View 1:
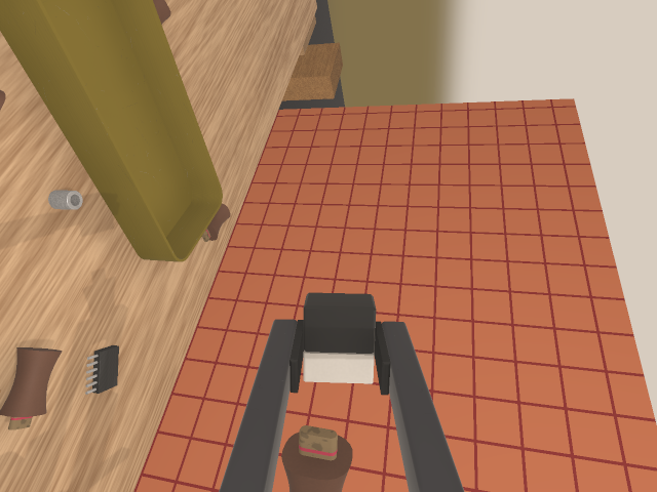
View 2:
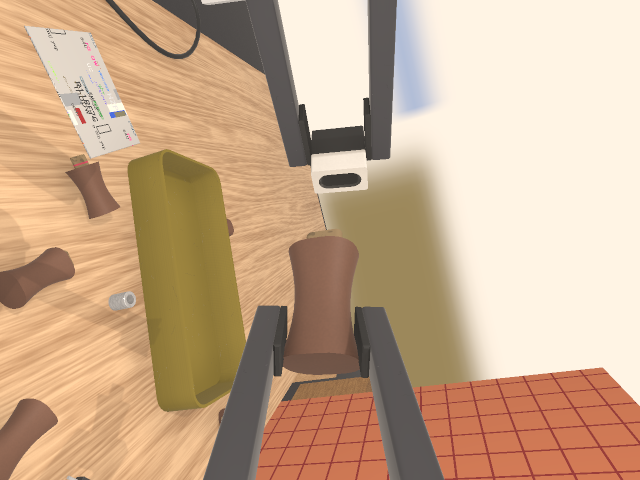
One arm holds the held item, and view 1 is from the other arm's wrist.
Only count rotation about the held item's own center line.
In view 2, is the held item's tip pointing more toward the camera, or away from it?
away
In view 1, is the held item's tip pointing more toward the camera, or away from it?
toward
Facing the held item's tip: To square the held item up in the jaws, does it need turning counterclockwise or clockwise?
counterclockwise
